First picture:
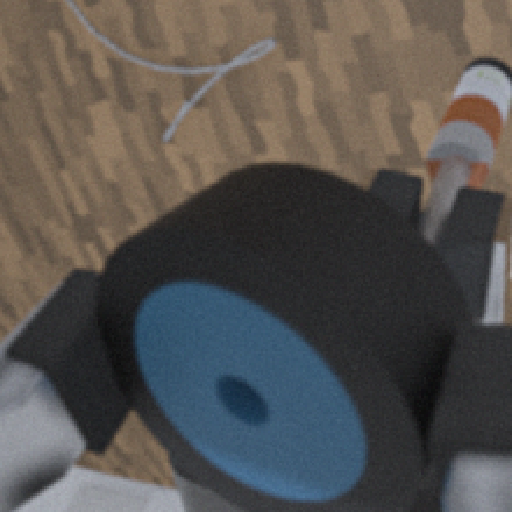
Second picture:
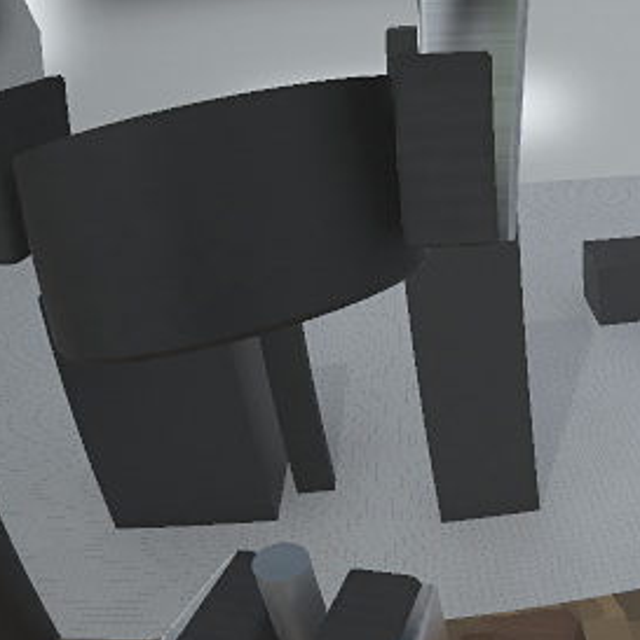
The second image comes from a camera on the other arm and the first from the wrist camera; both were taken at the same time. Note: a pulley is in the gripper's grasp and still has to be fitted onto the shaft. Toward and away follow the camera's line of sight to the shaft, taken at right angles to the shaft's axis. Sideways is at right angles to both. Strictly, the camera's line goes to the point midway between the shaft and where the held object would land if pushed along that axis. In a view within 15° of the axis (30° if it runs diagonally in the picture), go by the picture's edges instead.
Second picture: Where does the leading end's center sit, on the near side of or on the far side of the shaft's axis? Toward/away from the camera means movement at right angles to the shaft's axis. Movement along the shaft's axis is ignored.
Far side
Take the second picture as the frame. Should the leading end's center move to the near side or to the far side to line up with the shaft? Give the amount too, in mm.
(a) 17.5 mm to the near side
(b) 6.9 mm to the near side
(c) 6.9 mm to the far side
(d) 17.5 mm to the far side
a
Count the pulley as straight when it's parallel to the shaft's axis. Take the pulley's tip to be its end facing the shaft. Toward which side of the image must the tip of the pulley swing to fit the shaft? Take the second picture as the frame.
Left
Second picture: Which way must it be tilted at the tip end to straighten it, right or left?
left
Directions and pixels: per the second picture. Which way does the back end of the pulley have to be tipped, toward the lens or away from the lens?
Toward the lens
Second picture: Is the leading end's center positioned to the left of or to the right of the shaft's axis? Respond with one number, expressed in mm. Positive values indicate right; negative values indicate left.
3.4
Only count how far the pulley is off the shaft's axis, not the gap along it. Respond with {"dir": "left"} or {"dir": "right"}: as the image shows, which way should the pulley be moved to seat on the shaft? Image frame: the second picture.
{"dir": "left"}
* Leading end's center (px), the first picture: [322, 313]
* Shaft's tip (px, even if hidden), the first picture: [409, 296]
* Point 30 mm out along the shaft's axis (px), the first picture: [363, 424]
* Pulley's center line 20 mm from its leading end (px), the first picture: [248, 394]
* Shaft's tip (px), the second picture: [280, 561]
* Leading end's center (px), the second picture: [242, 299]
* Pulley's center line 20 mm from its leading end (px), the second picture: [206, 130]
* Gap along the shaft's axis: 24.7 mm
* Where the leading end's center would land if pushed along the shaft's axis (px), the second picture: [282, 473]
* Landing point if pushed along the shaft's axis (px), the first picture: [370, 214]
